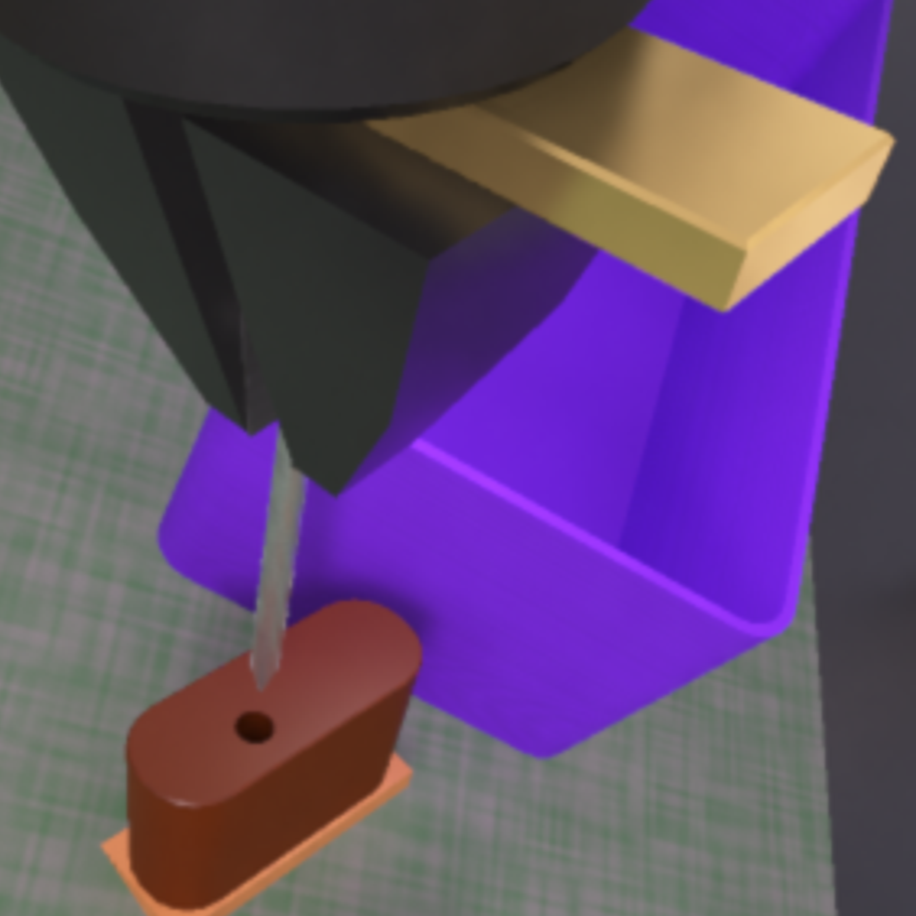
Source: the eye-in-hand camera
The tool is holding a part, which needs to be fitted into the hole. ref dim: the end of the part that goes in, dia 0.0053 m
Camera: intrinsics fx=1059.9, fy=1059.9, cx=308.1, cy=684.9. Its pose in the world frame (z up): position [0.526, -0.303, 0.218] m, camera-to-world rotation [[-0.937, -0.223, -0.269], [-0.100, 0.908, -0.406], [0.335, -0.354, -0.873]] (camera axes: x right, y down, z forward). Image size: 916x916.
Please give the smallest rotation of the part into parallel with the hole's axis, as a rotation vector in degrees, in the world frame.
[0, 0, 0]
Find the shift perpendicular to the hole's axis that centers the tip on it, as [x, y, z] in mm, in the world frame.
[0.6, 6.7, 1.6]
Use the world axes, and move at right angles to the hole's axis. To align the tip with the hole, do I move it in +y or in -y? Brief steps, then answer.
Move right ≈ -0.2 mm, along [-0.97, 0.01, 0.24]
Move away from the camera ≈ -7.0 mm, along [-0.07, -0.97, -0.24]
y: -0.2 × 0.01 + -7.0 × -0.97 = 6.8 mm
Answer: +y
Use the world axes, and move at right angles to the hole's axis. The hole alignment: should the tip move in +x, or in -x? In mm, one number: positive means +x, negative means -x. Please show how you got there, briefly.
Move right ≈ -0.2 mm, along [-0.97, 0.01, 0.24]
Move away from the camera ≈ -7.0 mm, along [-0.07, -0.97, -0.24]
x: -0.2 × -0.97 + -7.0 × -0.07 = 0.7 mm
Answer: 0.7
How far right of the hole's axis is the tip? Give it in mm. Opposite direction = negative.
0.2
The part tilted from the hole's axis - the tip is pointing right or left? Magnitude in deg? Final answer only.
0 degrees
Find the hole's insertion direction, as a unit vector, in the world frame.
[-0.23, 0.25, -0.94]
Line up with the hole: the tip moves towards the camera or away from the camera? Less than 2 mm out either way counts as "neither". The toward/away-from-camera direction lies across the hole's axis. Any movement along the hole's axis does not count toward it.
towards
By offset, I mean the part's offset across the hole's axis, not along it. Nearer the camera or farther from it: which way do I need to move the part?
Nearer the camera.
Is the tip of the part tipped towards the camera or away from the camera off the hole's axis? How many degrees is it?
0 degrees
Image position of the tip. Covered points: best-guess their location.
(260, 690)
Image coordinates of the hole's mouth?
(254, 727)
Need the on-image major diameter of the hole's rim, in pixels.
41
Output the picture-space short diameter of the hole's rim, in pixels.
33
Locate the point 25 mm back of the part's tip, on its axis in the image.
(273, 598)
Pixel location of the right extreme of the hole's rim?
(275, 729)
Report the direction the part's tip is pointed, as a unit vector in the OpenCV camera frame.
[-0.12, 0.61, 0.78]
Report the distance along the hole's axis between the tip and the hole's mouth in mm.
2.1 mm
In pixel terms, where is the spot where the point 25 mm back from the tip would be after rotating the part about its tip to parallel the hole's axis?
(273, 598)
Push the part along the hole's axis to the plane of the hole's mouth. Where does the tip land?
(259, 697)
